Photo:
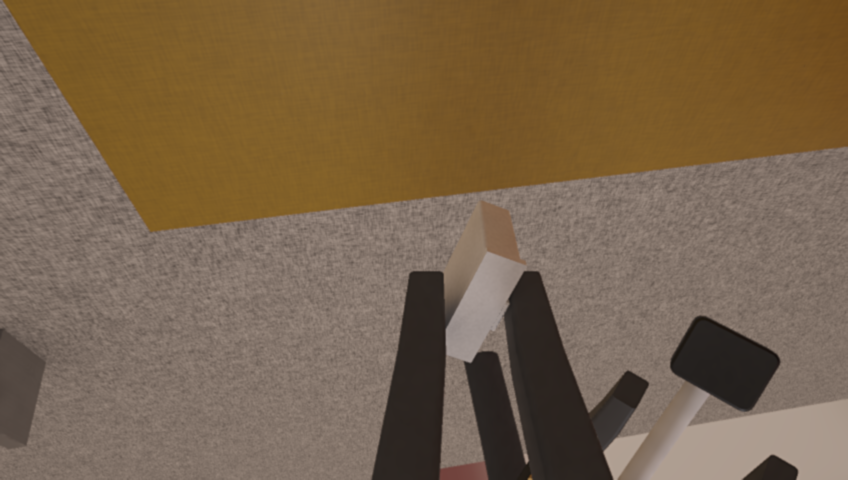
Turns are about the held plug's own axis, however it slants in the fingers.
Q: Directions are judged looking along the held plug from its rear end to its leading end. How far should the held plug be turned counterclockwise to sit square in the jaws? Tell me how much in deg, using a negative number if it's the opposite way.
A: 21.6
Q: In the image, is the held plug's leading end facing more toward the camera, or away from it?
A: away
